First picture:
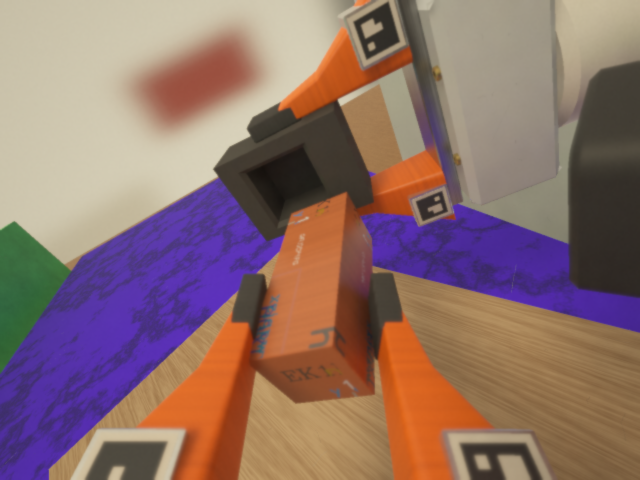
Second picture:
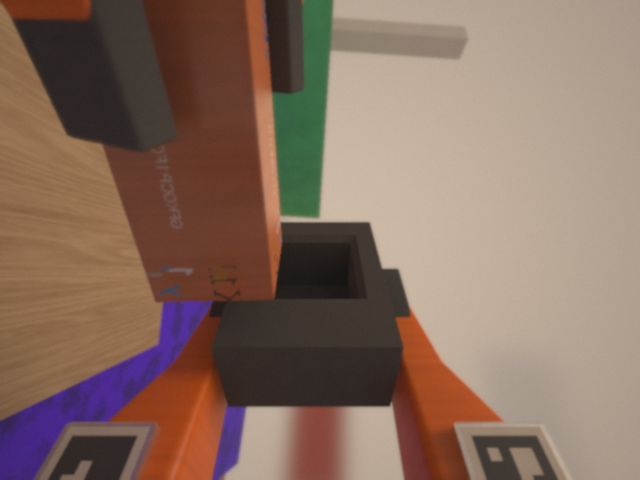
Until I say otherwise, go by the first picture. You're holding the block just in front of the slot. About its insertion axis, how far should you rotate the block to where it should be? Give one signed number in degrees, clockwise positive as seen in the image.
+2°
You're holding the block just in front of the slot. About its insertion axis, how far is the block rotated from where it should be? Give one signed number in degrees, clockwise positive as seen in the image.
-2°
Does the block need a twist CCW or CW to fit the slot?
It needs a 2° twist CW.
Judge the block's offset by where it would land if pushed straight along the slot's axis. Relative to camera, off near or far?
Far
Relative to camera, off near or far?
Far
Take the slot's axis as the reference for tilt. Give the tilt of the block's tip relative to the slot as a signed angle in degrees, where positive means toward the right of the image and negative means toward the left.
+3°
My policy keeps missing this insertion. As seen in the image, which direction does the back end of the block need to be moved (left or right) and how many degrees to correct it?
Right, 3 degrees
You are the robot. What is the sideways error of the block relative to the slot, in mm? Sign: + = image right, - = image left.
+21.0 mm
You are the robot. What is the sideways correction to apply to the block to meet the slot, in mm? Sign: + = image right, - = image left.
-21.0 mm
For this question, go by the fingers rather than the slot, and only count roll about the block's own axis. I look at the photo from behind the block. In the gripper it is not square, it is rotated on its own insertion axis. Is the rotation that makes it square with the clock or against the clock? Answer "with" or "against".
with
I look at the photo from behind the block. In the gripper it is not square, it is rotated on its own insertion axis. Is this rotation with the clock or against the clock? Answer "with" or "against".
against
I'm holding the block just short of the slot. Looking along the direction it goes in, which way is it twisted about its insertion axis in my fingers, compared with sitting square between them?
Counterclockwise
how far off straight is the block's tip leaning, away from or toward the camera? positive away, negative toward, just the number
-2°
